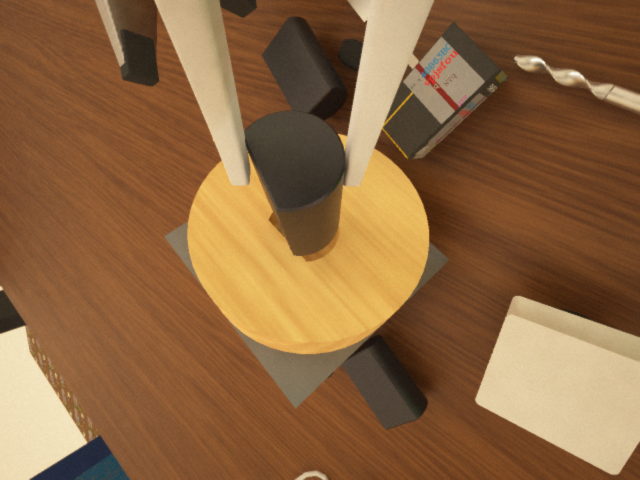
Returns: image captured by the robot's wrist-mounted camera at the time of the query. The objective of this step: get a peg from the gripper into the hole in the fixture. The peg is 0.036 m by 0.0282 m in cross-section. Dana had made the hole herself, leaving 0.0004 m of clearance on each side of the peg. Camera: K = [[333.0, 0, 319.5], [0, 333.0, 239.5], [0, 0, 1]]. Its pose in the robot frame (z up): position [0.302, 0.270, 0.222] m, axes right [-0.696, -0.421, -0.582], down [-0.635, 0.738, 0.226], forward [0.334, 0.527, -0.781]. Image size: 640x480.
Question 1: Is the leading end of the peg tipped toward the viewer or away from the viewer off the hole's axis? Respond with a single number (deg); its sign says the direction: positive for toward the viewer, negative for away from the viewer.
-9

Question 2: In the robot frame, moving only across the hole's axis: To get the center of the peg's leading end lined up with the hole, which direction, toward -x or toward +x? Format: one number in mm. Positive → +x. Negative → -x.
0.7

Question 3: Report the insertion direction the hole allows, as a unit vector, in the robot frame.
[0.06, 0.83, -0.56]

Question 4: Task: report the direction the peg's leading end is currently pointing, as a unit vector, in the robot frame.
[0.12, 0.71, -0.69]

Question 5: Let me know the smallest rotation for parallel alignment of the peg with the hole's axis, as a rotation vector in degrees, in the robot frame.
[10, 1, 3]

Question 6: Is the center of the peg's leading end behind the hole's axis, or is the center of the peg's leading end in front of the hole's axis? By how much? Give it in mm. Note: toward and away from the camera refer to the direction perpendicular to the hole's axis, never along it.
In front, 2.5 mm

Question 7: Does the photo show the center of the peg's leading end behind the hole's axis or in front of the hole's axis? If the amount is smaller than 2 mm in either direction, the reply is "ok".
In front

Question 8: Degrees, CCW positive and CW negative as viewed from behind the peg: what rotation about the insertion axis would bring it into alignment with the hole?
16°
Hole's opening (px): (303, 228)
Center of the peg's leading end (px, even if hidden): (300, 218)
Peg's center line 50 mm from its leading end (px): (289, 163)
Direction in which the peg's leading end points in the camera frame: [0.02, 0.30, 0.95]
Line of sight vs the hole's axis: 28°
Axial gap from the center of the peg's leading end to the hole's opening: 13.8 mm
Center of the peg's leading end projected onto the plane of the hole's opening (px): (300, 232)
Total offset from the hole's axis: 2.9 mm
